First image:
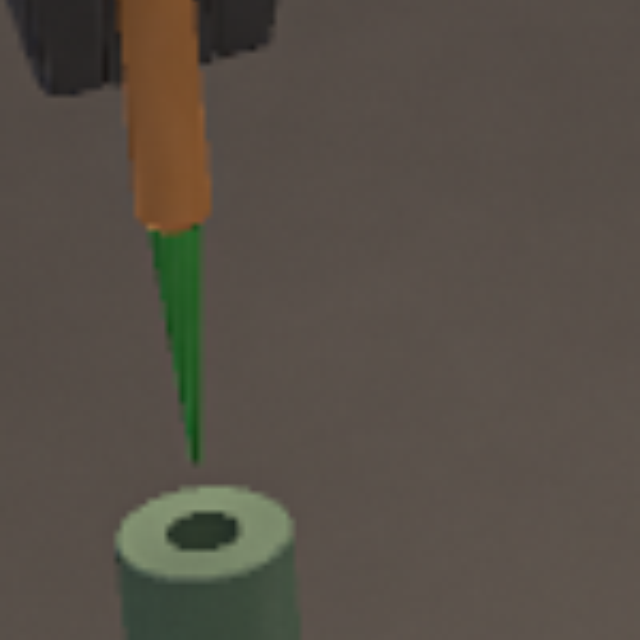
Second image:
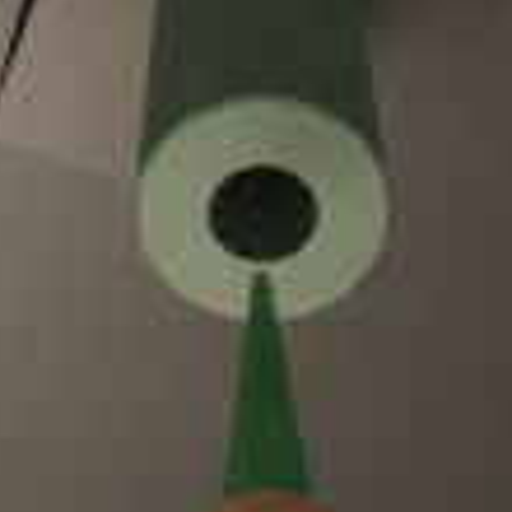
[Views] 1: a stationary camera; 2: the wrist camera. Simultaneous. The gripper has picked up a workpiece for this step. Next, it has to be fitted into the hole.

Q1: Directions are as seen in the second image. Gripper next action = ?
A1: It's lined up and straight, so slide it straight in.
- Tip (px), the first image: (196, 461)
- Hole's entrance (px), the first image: (203, 531)
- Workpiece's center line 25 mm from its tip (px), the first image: (178, 261)
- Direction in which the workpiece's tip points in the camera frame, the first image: [0.06, 0.93, 0.36]
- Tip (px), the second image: (261, 279)
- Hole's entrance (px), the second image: (262, 214)
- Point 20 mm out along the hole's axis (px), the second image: (267, 355)
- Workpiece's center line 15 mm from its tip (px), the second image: (264, 393)
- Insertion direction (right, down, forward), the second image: [-0.03, -0.60, 0.80]
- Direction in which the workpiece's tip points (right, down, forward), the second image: [-0.03, -0.60, 0.80]
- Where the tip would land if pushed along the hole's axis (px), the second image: (259, 224)
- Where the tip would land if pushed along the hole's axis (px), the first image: (203, 527)
